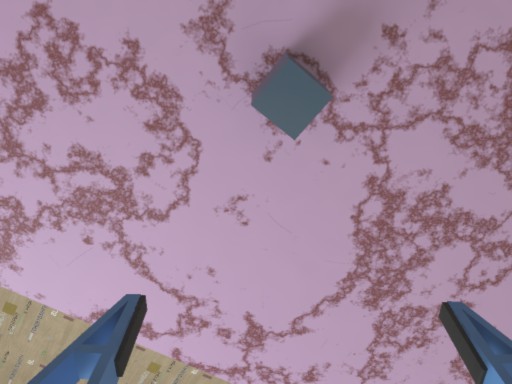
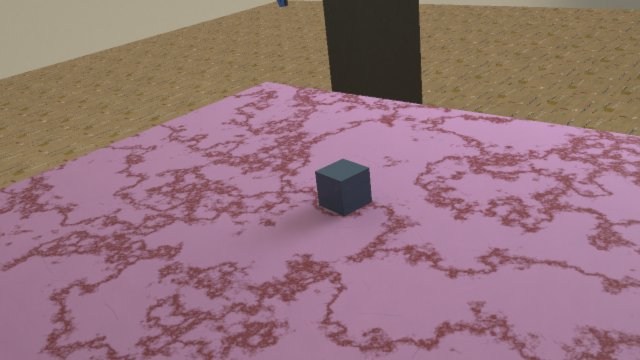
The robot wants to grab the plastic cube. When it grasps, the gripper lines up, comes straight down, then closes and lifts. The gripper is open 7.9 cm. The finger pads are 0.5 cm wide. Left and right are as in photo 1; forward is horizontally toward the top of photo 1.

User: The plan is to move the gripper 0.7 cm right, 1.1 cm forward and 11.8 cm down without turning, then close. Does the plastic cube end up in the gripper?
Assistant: No.
